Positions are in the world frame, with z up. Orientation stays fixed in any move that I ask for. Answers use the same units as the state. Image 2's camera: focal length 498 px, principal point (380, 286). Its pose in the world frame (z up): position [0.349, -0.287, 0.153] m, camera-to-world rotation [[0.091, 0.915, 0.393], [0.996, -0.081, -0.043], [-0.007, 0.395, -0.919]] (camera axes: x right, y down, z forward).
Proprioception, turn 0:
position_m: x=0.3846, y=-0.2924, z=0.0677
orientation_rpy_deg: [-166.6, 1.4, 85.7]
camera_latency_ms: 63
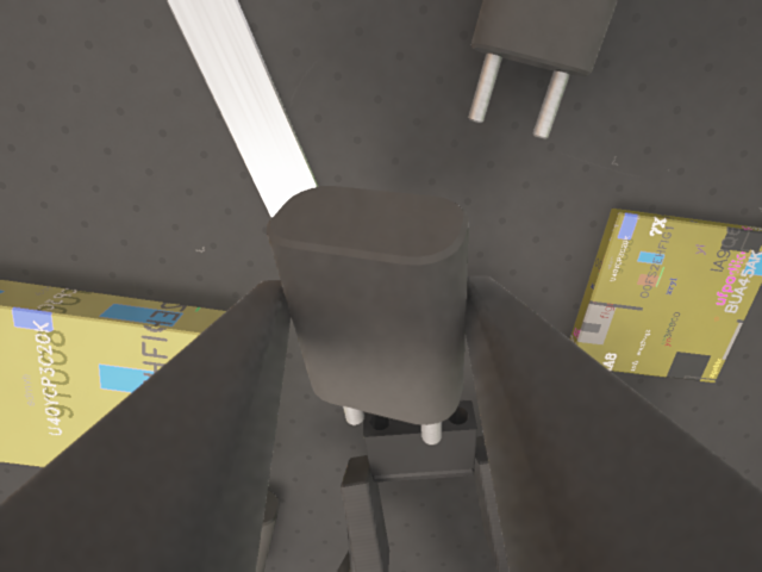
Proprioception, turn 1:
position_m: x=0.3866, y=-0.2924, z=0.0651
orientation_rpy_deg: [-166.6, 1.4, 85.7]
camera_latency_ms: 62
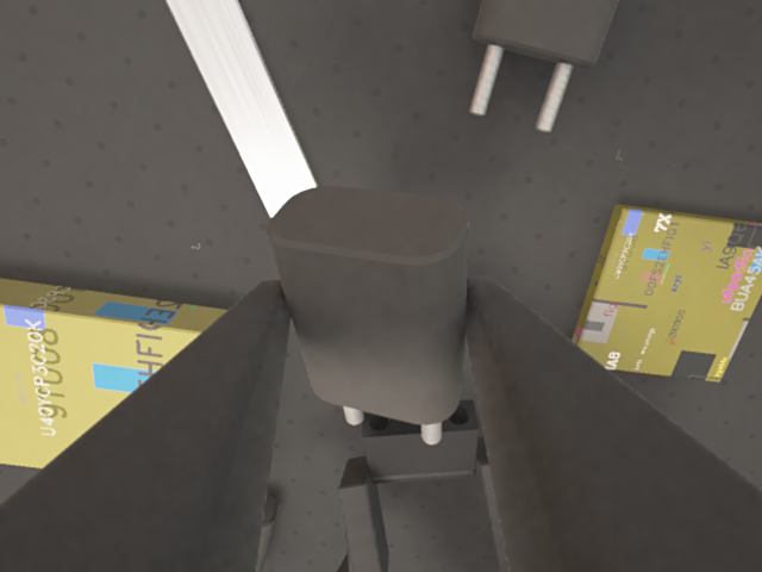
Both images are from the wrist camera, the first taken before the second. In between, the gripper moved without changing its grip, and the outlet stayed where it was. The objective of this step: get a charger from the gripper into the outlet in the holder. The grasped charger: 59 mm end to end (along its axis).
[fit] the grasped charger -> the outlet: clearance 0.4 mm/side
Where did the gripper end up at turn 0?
x=0.3846, y=-0.2924, z=0.0677
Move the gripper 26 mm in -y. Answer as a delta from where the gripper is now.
x=0.0000, y=-0.0260, z=0.0000
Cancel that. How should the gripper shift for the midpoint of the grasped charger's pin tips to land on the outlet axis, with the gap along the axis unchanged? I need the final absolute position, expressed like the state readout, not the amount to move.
x=0.3860, y=-0.2860, z=0.0631
